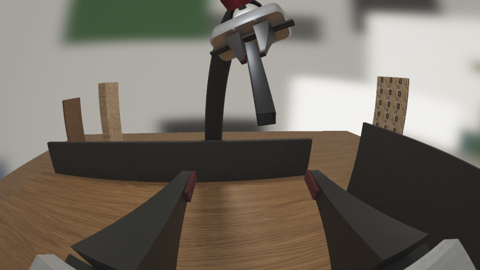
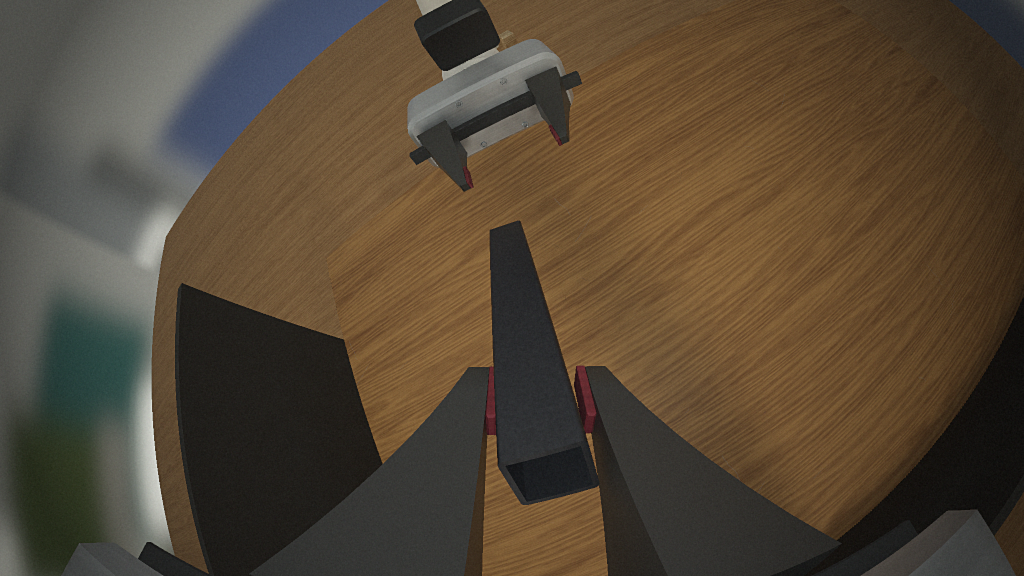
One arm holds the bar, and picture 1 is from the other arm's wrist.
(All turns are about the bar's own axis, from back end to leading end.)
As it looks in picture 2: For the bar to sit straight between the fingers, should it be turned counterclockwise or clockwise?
Clockwise

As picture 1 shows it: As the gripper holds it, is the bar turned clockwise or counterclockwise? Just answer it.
Clockwise

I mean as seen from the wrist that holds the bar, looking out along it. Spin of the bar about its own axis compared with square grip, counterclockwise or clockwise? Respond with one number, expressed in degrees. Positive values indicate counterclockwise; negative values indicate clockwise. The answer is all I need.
18

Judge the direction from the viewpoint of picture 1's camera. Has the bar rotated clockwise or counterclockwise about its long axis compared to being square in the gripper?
Clockwise
